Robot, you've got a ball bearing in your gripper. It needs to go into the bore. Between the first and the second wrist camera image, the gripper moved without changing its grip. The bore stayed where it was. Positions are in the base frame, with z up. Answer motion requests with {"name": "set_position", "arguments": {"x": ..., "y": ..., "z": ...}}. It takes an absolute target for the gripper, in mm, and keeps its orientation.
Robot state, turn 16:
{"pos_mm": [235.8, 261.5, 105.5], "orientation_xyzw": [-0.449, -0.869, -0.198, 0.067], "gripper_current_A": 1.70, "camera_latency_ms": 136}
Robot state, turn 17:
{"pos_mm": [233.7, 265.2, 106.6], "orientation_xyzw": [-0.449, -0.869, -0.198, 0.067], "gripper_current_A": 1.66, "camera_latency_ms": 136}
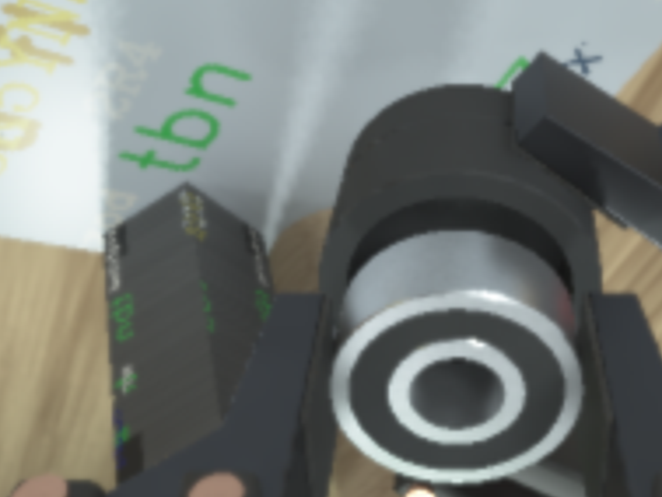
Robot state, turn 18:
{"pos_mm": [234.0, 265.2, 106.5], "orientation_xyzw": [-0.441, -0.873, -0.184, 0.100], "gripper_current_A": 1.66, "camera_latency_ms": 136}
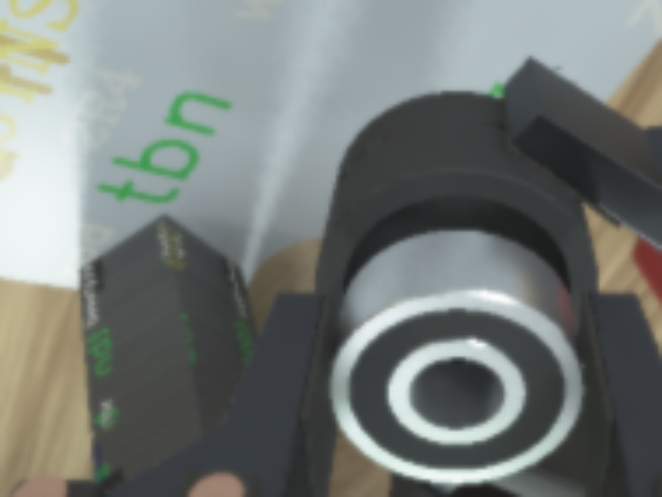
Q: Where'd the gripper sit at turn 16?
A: [235.8, 261.5, 105.5]
